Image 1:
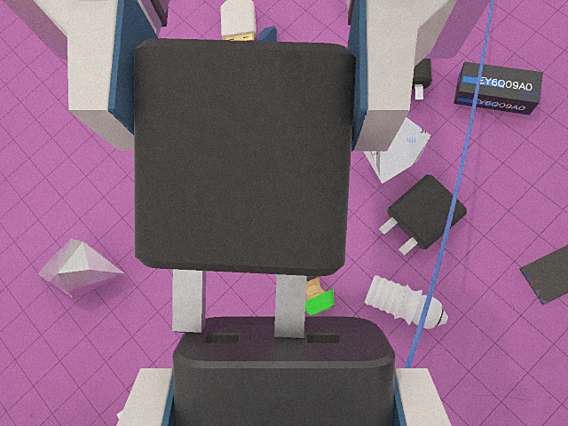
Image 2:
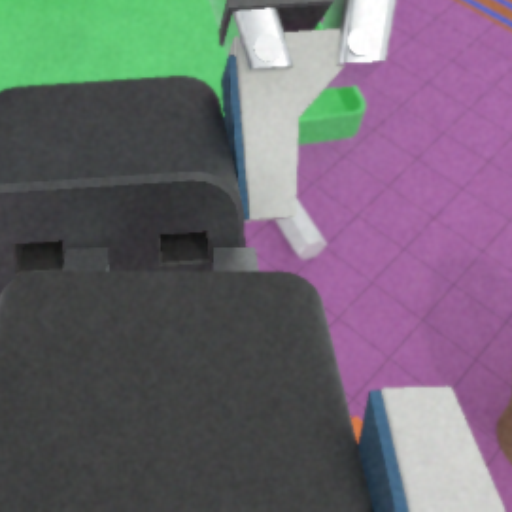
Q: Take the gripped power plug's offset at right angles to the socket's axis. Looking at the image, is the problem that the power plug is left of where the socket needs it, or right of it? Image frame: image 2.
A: It's right of it.

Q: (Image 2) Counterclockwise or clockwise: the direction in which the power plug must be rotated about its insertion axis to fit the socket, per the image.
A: counterclockwise

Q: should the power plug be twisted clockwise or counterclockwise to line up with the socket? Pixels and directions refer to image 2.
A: counterclockwise

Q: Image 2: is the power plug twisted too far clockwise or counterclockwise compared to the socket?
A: clockwise

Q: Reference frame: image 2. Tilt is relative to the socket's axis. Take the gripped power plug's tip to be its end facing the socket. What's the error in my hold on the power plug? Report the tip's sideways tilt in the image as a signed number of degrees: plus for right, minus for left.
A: 2°
